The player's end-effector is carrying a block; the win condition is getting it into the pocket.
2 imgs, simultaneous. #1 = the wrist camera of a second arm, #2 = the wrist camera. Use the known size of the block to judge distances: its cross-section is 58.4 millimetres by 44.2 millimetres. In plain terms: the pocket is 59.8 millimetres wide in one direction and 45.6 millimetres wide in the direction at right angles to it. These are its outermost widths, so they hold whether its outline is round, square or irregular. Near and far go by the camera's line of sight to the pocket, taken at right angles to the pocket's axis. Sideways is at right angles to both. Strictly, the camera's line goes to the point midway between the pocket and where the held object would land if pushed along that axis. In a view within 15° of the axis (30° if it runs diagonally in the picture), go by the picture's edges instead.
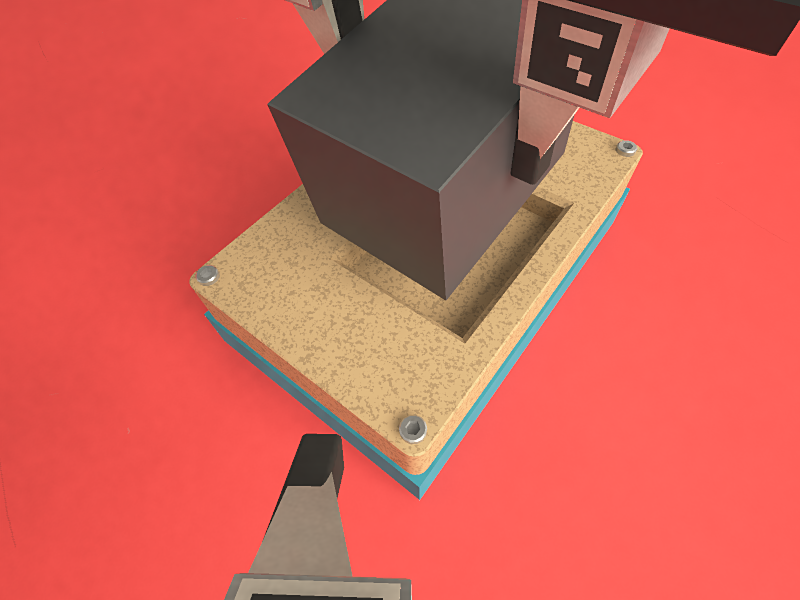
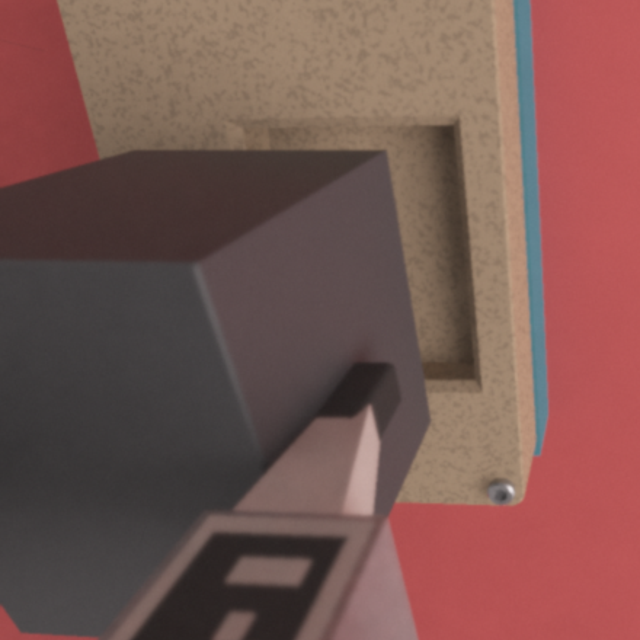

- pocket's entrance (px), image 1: (454, 229)
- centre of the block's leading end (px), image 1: (442, 188)
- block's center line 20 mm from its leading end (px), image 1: (439, 135)
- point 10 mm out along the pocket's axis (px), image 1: (456, 207)
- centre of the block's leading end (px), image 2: (299, 298)
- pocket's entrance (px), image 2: (361, 264)
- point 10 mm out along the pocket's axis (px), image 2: (337, 281)
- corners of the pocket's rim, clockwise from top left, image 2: (235, 129), (450, 125), (473, 385), (285, 382)
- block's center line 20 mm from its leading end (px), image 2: (224, 366)
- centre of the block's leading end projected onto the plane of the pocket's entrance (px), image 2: (341, 269)
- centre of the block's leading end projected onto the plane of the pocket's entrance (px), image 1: (440, 225)
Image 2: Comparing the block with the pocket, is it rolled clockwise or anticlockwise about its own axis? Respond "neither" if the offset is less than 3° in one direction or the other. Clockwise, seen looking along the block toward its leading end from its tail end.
neither
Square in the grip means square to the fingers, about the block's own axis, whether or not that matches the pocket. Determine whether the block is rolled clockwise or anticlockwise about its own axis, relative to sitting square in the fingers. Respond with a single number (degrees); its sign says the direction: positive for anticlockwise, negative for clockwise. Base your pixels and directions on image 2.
-1
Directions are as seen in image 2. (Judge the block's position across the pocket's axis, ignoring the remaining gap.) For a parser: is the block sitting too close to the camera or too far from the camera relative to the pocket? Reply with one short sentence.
It is too far from the camera.
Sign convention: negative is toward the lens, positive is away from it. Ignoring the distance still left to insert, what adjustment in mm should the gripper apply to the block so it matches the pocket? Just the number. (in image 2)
-4
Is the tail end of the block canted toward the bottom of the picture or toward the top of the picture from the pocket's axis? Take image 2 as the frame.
down
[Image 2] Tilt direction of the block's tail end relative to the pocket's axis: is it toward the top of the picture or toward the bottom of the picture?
down
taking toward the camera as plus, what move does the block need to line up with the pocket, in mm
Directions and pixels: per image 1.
+1 mm
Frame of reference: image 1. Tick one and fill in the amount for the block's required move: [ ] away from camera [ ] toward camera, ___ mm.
Toward camera, 1 mm
